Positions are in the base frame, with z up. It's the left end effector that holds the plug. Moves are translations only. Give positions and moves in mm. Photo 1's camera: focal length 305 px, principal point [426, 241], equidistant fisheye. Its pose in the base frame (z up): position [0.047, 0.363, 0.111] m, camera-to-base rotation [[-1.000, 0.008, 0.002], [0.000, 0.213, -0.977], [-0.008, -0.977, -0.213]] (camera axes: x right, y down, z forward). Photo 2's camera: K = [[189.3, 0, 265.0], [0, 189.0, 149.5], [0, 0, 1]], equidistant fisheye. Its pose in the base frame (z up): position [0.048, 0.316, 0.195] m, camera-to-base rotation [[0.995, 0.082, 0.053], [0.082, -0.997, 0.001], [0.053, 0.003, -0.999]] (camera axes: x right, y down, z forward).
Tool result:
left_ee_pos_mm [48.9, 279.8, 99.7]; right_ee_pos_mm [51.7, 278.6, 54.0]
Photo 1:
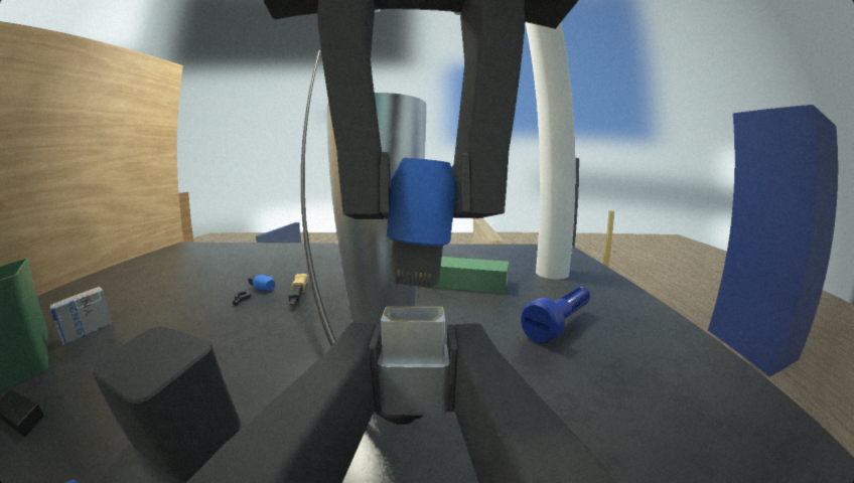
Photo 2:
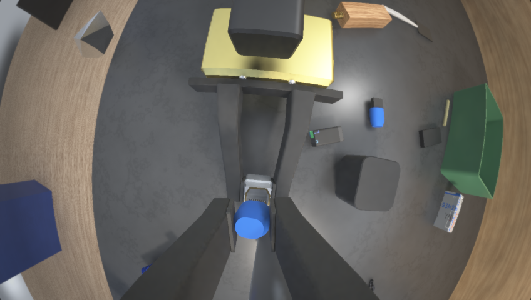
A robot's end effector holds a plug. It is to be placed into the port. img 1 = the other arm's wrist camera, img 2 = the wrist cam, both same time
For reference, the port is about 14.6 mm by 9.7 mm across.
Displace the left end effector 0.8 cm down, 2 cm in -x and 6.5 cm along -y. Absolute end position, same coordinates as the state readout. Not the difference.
[28.9, 214.8, 91.7]
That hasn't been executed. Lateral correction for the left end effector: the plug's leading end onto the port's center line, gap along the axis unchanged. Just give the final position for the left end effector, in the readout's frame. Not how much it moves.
[49.1, 283.4, 100.0]
